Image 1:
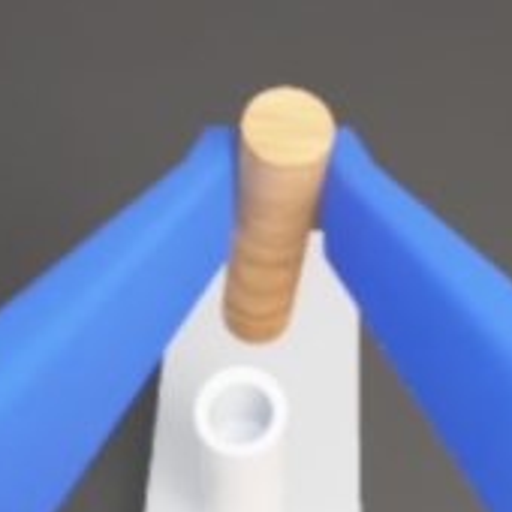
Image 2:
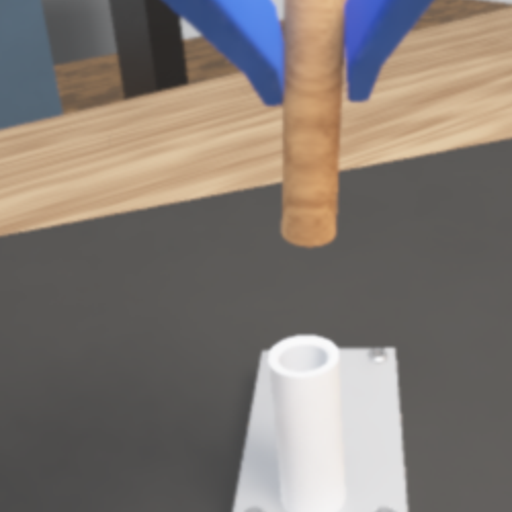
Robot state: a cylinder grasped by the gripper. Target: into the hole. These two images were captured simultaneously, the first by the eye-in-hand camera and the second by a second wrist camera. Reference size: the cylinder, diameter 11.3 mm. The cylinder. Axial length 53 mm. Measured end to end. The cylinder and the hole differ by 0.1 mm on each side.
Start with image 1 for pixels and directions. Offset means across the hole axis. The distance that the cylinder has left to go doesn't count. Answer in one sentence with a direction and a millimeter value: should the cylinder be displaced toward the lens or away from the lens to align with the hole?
It should be displaced 2 mm toward the lens.
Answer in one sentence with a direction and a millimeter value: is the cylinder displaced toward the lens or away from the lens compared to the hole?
It is displaced 2 mm away from the lens.
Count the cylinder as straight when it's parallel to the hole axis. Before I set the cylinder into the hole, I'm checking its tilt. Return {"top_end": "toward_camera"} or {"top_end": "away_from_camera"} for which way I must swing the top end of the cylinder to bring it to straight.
{"top_end": "away_from_camera"}
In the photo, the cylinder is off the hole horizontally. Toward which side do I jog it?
The left side
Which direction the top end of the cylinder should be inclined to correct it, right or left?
It should be inclined to the left.
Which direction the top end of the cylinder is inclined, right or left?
It is inclined to the right.
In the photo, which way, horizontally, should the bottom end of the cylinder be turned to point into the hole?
Right
